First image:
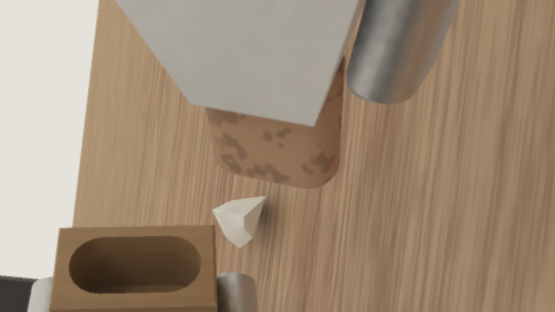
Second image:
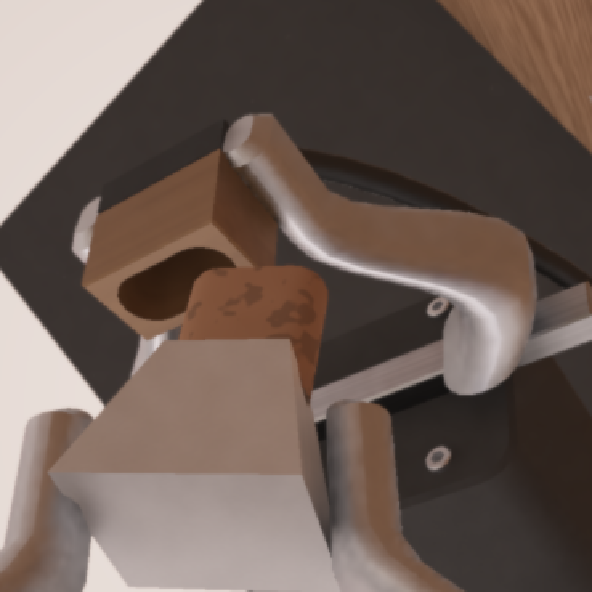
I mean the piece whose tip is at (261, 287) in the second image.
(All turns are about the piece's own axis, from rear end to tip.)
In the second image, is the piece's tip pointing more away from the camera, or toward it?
away
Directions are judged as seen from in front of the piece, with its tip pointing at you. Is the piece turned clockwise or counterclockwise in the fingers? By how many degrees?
10 deg clockwise
